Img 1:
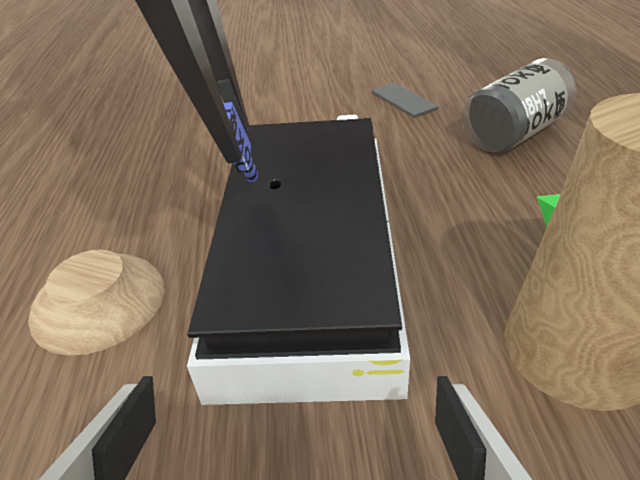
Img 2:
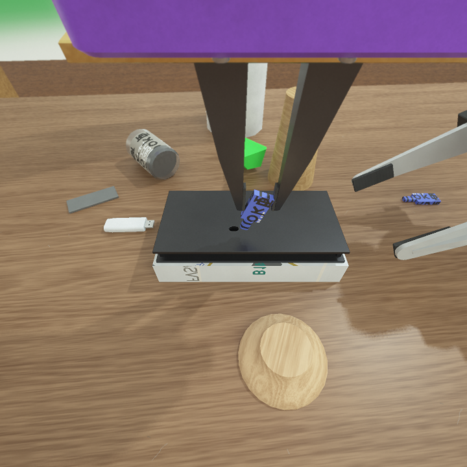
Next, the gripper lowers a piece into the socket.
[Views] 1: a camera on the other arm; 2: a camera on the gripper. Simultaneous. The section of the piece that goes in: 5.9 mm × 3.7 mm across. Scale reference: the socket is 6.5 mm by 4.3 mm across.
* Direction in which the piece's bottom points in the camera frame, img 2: [-0.32, 0.54, 0.78]
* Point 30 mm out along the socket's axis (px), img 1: (264, 113)
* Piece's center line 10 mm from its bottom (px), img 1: (244, 158)
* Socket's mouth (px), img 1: (275, 184)
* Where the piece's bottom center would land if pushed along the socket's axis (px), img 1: (256, 195)
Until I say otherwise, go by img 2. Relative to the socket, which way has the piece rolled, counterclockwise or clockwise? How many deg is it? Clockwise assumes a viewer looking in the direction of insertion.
3 degrees clockwise
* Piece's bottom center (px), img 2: (244, 227)
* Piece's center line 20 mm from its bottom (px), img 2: (256, 207)
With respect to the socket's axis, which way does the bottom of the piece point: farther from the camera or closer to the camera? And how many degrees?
6 degrees farther
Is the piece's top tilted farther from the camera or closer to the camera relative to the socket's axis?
Closer
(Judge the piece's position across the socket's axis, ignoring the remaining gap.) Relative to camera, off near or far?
Near
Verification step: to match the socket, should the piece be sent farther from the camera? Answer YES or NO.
YES
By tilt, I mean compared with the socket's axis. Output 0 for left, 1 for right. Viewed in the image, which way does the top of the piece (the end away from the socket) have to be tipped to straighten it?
0
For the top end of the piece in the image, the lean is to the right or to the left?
right
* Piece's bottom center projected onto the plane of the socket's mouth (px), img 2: (243, 236)
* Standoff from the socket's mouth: 8.5 mm
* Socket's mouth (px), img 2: (233, 228)
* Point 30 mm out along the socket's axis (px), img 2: (233, 194)
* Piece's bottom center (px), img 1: (252, 176)
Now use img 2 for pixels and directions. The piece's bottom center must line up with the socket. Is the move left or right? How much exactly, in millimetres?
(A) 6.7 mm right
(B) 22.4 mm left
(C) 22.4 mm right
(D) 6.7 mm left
D
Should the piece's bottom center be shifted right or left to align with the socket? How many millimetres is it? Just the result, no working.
6.7 mm left
